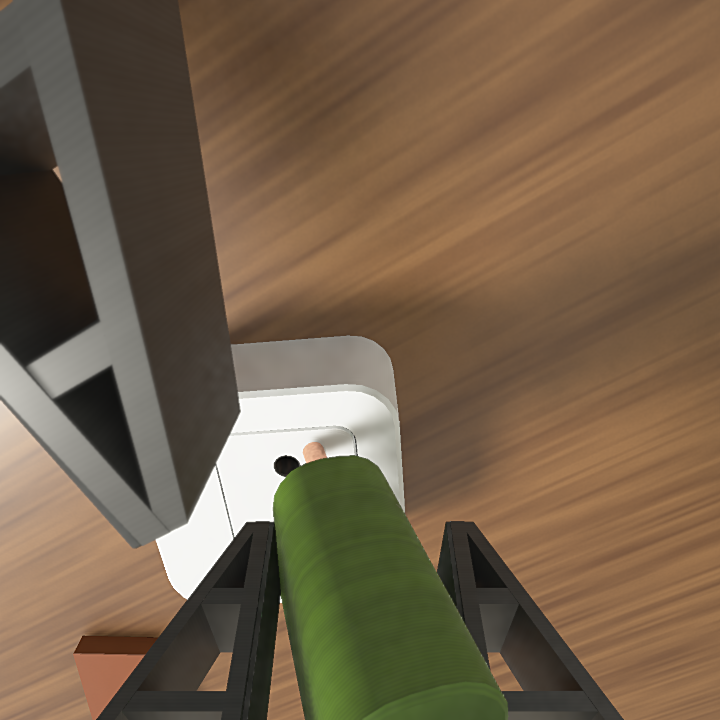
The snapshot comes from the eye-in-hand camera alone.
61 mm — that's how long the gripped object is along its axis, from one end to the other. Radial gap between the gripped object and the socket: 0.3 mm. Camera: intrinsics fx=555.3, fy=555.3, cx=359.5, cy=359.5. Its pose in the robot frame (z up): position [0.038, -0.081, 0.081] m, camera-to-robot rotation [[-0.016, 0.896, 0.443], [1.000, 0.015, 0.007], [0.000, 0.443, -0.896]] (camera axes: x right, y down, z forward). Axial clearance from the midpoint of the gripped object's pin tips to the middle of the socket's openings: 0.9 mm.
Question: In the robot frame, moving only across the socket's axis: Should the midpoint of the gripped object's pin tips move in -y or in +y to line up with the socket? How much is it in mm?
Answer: -y, 4.8 mm

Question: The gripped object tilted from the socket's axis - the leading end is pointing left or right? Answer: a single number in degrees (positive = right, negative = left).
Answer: -15.5

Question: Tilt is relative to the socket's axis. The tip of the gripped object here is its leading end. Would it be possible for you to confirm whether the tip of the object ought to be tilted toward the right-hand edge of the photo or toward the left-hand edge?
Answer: It ought to be tilted toward the right-hand edge.
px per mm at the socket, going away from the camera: 3.6

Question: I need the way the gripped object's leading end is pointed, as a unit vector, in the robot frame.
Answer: [0.04, -0.27, -0.96]

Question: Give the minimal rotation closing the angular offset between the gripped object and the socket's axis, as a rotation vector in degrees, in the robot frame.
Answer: [16, 2, 0]
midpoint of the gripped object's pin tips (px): [314, 487]
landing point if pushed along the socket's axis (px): [314, 484]

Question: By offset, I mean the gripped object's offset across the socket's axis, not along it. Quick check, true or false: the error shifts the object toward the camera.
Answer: True

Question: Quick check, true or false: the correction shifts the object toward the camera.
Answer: False
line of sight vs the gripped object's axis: 38.2°
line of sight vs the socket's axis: 41.1°

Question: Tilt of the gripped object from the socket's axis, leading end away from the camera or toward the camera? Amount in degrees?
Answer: away, 4.5°

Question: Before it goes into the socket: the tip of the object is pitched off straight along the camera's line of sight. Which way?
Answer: Away from the lens

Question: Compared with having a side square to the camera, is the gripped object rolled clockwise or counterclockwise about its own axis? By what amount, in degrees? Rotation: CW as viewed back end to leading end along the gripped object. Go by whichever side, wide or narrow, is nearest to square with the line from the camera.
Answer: clockwise, 13.0°

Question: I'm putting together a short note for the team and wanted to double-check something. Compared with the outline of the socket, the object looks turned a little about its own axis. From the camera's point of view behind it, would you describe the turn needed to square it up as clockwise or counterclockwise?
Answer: Counterclockwise

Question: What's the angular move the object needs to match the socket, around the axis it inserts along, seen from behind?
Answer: 4.8 degrees counterclockwise

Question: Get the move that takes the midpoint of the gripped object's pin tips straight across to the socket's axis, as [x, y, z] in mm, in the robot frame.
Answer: [4.8, -4.8, 0.0]
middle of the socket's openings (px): [293, 501]
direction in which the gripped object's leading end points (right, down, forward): [-0.28, -0.40, 0.88]
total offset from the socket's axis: 6.7 mm
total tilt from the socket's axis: 16.1°
